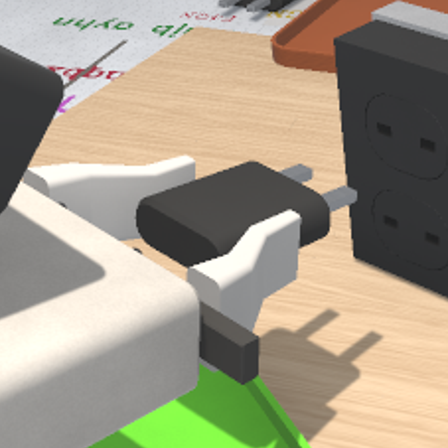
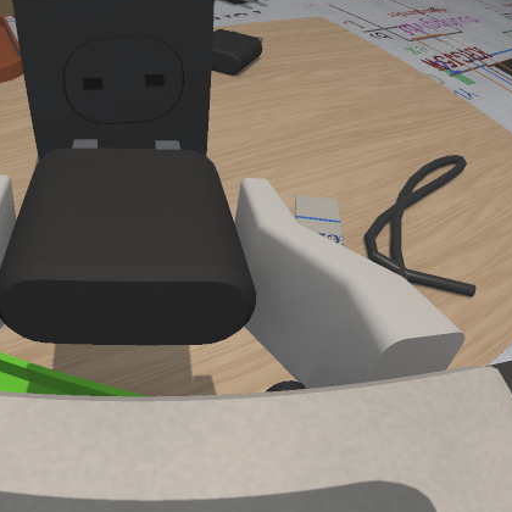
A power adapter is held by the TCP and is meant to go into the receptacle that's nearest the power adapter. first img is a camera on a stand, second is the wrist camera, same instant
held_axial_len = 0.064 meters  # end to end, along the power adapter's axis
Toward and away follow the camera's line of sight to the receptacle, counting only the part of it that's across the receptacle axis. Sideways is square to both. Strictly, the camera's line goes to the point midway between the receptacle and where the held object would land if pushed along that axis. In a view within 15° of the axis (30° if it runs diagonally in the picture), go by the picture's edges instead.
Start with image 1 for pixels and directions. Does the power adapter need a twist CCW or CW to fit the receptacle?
It needs a 4° twist CCW.
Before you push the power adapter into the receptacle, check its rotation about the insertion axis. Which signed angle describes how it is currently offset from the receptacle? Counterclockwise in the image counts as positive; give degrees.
-4°
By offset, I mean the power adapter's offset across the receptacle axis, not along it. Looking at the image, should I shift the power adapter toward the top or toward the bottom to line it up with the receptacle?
Shift it toward the bottom of the image.
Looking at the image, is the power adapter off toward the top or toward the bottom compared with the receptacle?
It's off toward the top of the image.
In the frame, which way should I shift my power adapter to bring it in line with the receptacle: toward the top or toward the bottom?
bottom
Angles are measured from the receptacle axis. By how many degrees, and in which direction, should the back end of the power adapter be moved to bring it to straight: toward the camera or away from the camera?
4°, away from the camera
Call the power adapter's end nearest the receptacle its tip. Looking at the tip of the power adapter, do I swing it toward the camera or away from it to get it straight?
Toward
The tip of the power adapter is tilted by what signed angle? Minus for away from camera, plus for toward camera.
-4°
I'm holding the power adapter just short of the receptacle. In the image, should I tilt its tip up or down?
Up
